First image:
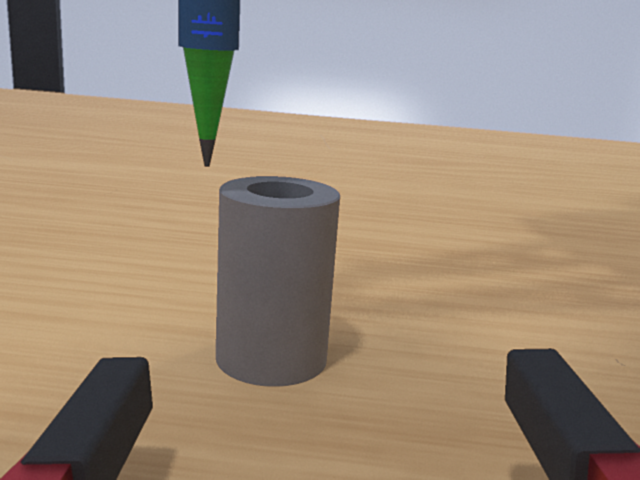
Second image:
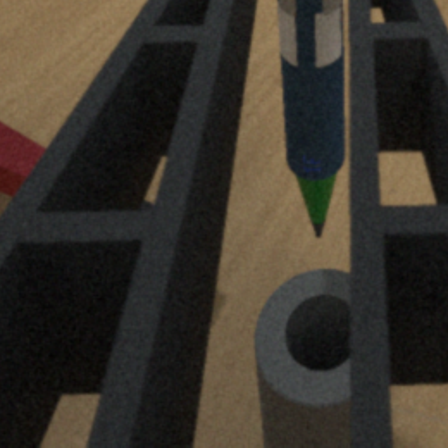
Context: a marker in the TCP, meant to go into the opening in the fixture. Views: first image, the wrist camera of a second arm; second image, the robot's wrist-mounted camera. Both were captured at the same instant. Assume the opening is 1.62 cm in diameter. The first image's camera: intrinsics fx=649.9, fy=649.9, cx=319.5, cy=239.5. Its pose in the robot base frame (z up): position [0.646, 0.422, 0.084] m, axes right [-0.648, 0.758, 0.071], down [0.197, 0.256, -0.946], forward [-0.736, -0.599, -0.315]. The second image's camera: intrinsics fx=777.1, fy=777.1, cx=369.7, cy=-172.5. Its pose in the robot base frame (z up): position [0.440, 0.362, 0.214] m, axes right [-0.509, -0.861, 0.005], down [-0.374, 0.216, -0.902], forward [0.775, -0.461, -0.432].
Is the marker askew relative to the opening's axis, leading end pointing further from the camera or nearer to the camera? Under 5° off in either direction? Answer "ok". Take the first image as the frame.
ok

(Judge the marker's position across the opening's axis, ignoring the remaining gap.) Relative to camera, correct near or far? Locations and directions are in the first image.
Far

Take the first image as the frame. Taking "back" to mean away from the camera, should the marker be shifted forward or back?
back
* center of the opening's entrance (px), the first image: (280, 189)
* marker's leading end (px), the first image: (207, 166)
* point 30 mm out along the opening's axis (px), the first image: (287, 60)
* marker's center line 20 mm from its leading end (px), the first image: (208, 75)
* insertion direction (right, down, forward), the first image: [-0.07, 0.95, 0.32]
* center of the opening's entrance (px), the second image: (322, 331)
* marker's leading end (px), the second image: (318, 235)
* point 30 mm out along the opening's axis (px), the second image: (319, 236)
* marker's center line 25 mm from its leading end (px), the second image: (316, 158)
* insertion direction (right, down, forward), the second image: [0.00, 0.90, 0.43]
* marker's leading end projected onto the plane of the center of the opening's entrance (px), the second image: (319, 253)
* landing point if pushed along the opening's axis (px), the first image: (206, 192)

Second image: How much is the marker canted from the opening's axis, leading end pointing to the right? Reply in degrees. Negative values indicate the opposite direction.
0

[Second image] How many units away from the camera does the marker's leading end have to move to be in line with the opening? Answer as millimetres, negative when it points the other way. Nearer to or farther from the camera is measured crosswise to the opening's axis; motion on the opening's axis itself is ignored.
-18.1

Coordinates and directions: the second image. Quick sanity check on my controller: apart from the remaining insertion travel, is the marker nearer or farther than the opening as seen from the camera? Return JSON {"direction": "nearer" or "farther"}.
{"direction": "farther"}
